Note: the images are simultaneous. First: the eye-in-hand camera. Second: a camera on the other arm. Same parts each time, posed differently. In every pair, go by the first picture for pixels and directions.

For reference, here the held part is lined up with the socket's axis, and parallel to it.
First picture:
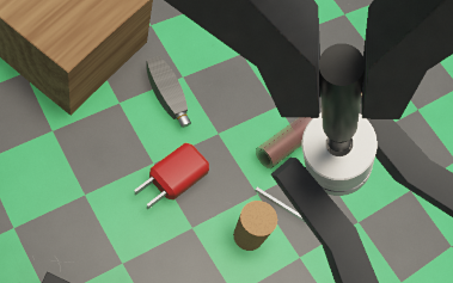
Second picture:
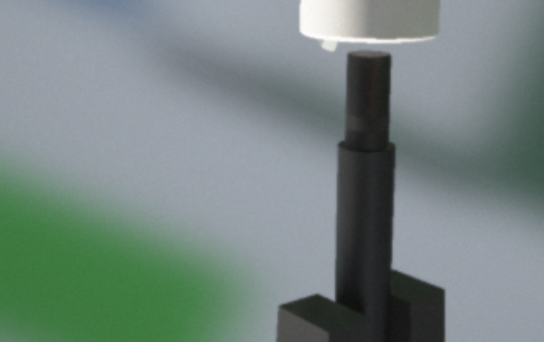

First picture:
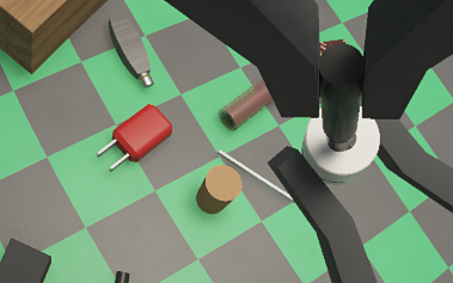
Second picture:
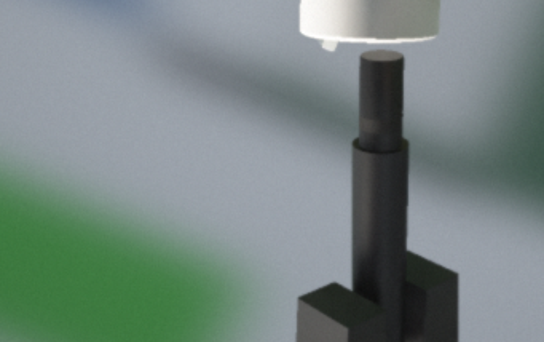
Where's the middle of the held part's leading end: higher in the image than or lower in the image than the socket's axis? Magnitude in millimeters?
lower, 1 mm
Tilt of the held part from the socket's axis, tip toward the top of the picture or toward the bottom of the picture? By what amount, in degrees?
down, 4.8 degrees
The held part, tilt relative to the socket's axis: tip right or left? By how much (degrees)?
right, 5.7 degrees

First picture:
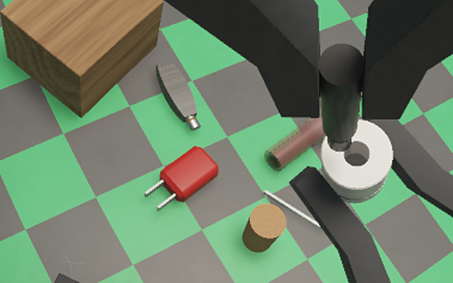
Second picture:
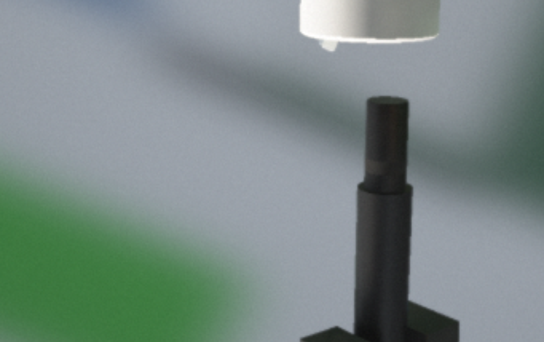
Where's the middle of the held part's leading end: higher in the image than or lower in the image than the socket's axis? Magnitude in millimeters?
higher, 1 mm
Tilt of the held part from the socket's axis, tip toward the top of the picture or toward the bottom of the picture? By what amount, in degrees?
down, 0.1 degrees
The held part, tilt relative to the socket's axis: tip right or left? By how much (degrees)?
0.0 degrees
